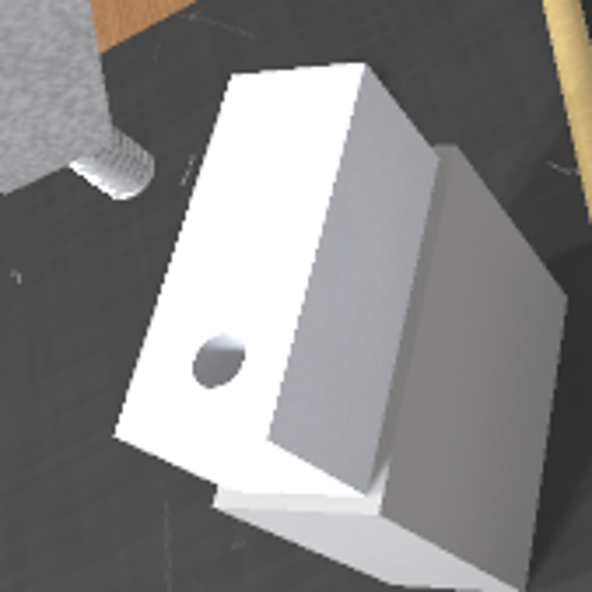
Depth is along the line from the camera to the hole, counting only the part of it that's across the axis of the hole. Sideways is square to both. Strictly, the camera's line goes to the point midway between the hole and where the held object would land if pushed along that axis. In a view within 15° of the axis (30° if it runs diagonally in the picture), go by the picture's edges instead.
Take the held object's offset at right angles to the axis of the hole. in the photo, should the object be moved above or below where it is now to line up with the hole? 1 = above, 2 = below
2
